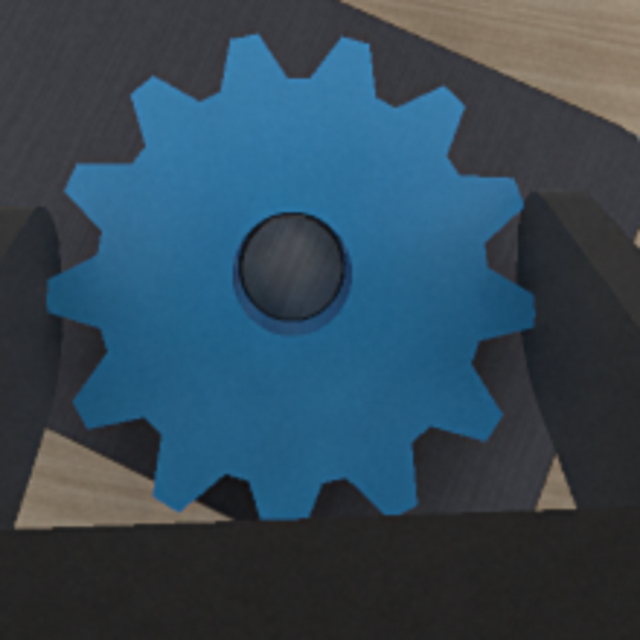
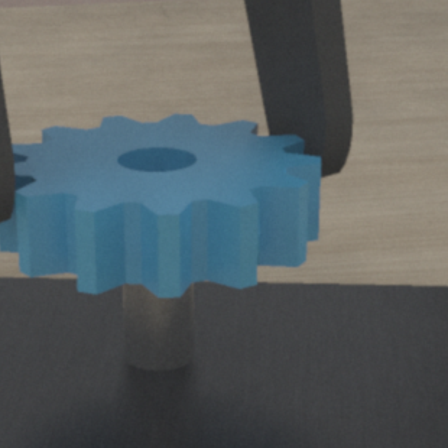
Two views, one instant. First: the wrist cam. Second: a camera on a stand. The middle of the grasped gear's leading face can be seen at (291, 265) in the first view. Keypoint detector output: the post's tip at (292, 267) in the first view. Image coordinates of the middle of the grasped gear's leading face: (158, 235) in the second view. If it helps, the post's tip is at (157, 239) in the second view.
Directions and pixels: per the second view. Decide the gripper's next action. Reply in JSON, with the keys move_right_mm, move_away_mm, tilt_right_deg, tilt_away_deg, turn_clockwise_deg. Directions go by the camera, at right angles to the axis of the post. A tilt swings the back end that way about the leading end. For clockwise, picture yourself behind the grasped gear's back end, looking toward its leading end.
{"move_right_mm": -0.1, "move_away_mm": 0.2, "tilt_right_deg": 0, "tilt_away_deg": 0, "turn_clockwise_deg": 0}
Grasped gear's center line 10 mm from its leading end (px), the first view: (292, 271)
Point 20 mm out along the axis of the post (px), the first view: (292, 279)
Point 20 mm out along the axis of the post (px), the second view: (155, 122)
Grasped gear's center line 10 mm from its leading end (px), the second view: (157, 178)
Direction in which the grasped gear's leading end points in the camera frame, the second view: [0.01, 0.90, 0.43]
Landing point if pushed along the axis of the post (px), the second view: (158, 239)
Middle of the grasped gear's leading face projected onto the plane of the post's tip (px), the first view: (291, 265)
